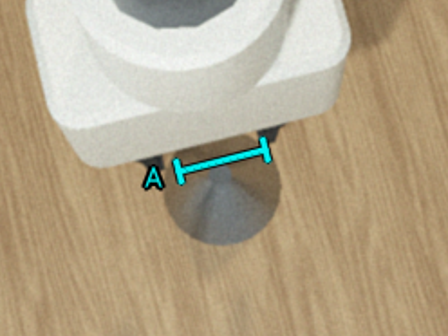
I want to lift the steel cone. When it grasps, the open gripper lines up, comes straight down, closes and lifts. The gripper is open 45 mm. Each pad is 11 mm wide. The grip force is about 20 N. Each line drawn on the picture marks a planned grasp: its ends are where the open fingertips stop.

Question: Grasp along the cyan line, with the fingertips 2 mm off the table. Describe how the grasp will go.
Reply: A finger hits the steel cone on the way in.
